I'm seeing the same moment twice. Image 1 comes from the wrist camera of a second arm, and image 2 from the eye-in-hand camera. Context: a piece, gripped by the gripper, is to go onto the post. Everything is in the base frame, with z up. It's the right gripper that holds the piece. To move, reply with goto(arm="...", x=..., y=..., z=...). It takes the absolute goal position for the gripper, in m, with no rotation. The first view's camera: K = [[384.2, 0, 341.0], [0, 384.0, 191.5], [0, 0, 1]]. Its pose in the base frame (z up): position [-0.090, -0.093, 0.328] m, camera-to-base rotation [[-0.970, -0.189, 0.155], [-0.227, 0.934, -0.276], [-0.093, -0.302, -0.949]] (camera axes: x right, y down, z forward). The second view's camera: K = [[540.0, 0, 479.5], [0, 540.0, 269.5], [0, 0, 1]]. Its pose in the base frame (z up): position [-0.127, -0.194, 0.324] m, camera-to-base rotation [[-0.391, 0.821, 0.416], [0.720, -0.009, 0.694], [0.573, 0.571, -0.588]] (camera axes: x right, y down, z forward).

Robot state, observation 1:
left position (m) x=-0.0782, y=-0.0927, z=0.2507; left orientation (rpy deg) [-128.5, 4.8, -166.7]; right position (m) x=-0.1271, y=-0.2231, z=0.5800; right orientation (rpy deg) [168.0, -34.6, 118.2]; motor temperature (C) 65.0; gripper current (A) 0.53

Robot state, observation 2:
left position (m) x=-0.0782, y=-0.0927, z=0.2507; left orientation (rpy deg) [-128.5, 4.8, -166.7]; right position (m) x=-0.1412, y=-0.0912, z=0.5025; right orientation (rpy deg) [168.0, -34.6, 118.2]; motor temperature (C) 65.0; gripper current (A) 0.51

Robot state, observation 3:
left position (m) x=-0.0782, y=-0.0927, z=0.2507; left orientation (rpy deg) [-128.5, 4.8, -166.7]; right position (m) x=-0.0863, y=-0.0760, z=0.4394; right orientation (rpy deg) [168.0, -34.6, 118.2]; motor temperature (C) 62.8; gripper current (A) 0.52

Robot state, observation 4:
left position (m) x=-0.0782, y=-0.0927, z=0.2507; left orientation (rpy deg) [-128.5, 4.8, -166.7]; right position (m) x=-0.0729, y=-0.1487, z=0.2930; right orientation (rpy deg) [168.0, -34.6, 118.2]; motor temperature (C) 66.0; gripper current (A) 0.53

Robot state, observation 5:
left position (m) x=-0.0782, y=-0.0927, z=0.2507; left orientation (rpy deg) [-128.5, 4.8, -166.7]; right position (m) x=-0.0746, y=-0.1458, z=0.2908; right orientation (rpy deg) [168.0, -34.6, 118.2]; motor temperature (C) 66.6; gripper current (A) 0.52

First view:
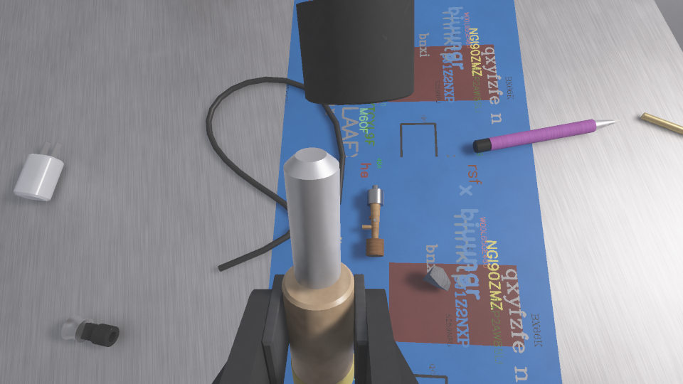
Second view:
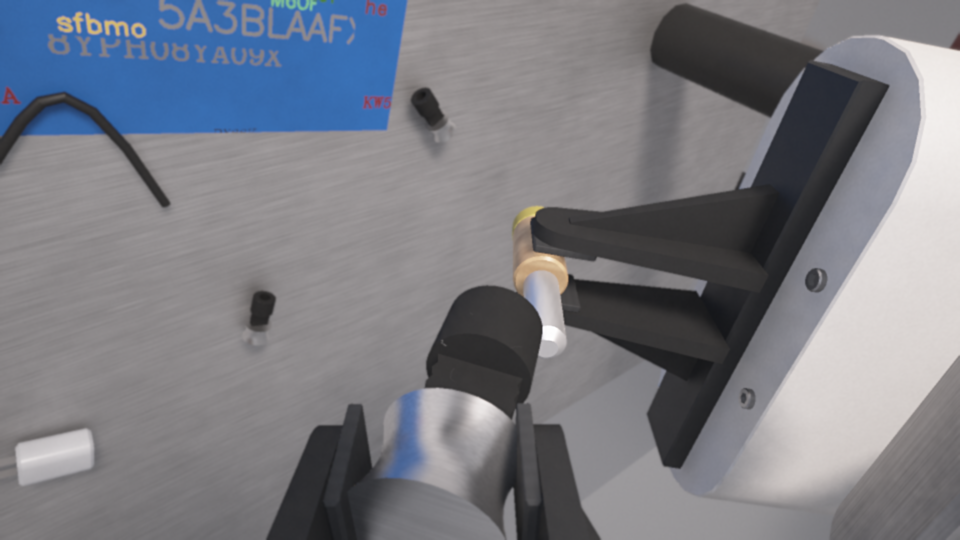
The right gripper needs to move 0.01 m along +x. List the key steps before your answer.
Now at x=-0.0746, y=-0.1458, z=0.2908
Move by x=0.0100, y=0.0000, z=0.0000
x: -0.0746 + 0.0100 = -0.0646
y: -0.1458 + 0.0000 = -0.1458
z: 0.2908 + 0.0000 = 0.2908
=> goto(arm="right", x=-0.0646, y=-0.1458, z=0.2908)
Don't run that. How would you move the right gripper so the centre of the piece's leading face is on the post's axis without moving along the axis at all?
goto(arm="right", x=-0.0702, y=-0.1359, z=0.2985)
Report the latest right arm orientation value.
[168.0, -34.6, 118.2]
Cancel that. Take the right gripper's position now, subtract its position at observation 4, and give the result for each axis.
x=-0.0017, y=0.0029, z=-0.0022
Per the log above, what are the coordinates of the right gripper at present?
x=-0.0746, y=-0.1458, z=0.2908
